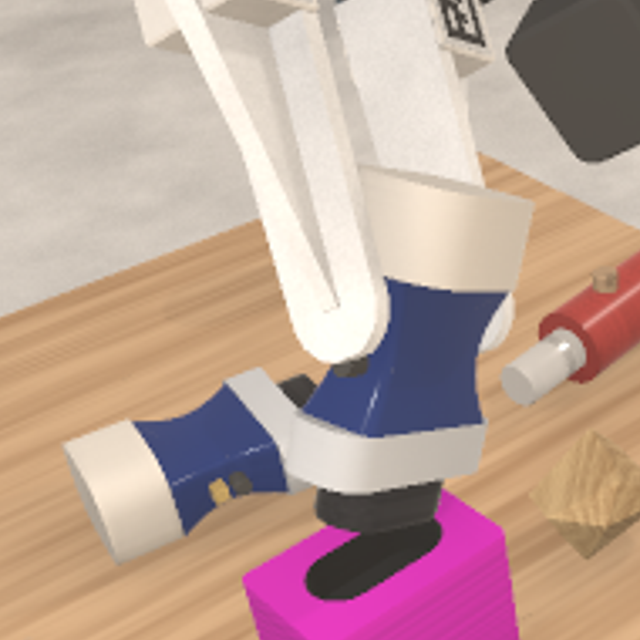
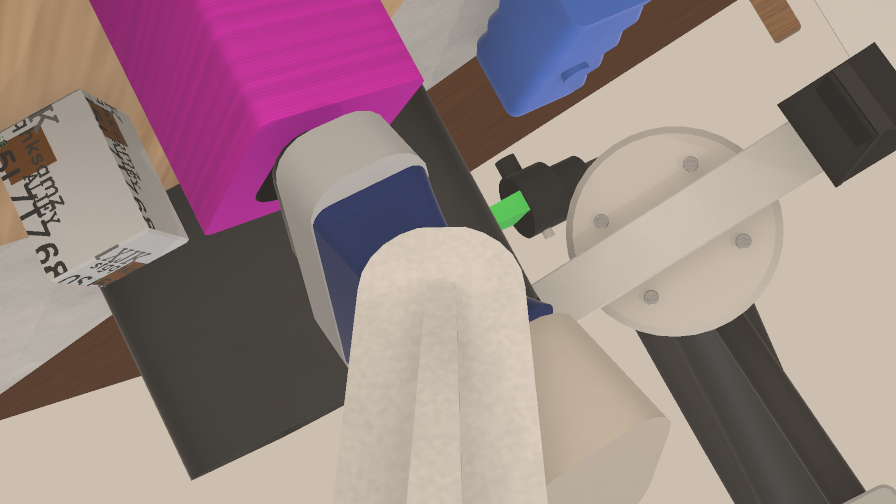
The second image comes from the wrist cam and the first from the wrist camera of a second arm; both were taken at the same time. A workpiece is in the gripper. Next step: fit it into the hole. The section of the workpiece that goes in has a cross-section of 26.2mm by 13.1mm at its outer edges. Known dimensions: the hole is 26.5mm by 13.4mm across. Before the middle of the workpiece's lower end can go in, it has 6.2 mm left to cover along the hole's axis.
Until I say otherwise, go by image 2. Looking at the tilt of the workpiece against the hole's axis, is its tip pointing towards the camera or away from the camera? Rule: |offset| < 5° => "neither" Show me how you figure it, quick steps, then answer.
If it were straight, the workpiece would be seen about 76° from end-on
It's seen about 48° from end-on
Its tail end leans 76 - 48 = 28° towards the camera, so its tip points away from the camera
Answer: Away
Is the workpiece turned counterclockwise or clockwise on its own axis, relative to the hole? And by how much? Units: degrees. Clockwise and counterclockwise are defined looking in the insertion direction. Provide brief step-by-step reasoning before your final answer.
Across its tip, its midline runs from (281, 213) to (357, 177)
Matched to the hole, that would run from (281, 205) to (357, 184)
So it's rolled about 14° counterclockwise
Answer: Counterclockwise, 14°
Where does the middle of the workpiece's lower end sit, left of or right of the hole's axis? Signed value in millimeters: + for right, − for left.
-0.4
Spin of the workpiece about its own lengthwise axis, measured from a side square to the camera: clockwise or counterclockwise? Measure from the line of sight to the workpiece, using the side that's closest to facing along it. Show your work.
Across its tip, its midline runs from (281, 213) to (357, 177)
Square to the camera, that would run from (286, 221) to (354, 168)
So it's rolled about 18° clockwise
Answer: Clockwise
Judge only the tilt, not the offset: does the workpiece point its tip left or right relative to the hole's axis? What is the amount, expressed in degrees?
Left, 8°
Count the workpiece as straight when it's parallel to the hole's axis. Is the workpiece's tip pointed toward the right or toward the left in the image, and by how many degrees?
Toward the left, 8°
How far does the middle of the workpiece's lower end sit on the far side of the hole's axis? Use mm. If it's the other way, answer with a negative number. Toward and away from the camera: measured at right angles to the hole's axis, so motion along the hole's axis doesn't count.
-3.4
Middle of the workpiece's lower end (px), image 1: (376, 515)
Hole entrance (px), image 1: (374, 555)
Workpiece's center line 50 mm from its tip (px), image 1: (435, 232)
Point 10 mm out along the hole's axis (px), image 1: (365, 510)
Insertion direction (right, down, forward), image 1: [0.07, 0.83, 0.55]
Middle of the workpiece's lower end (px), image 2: (320, 194)
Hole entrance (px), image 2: (306, 162)
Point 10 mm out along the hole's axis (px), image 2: (336, 221)
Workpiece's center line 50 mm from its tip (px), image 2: (528, 458)
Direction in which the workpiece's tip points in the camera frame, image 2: [-0.55, -0.63, 0.55]
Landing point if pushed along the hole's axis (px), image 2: (301, 158)
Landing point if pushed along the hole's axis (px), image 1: (381, 542)
